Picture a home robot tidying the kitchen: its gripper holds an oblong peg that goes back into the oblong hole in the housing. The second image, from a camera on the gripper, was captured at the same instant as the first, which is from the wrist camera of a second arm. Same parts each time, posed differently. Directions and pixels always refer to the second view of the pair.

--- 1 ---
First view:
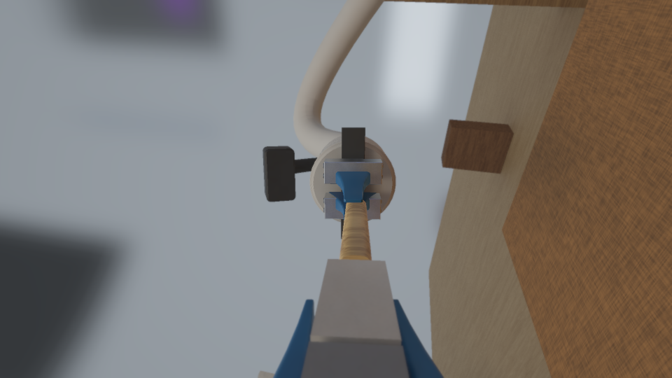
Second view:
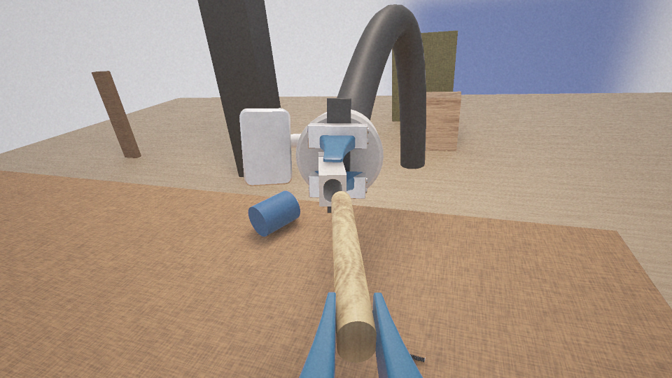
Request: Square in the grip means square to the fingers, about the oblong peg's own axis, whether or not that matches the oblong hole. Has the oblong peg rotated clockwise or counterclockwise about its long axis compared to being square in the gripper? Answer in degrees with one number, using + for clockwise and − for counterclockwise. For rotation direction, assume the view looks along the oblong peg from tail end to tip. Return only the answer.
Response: 0
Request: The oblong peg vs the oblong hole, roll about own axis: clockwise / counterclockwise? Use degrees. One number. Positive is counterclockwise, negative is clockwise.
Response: 0

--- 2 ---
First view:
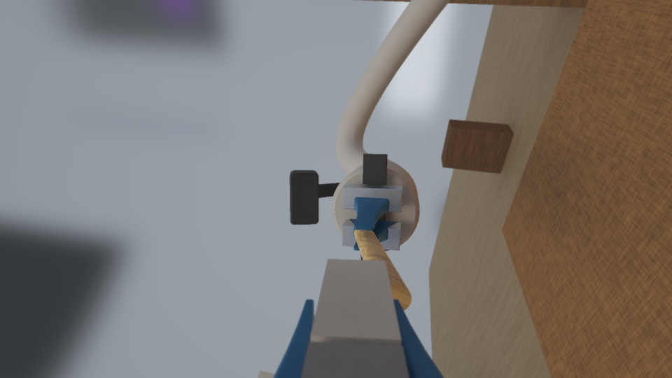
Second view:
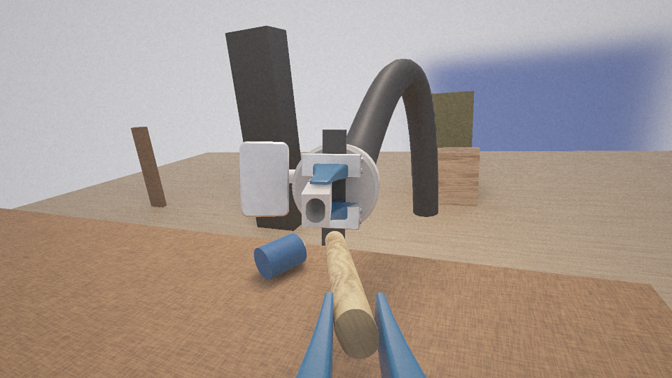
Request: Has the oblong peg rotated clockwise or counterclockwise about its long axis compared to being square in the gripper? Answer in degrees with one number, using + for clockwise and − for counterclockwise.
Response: -26
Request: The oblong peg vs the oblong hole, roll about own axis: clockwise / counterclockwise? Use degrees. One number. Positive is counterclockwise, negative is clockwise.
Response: 26
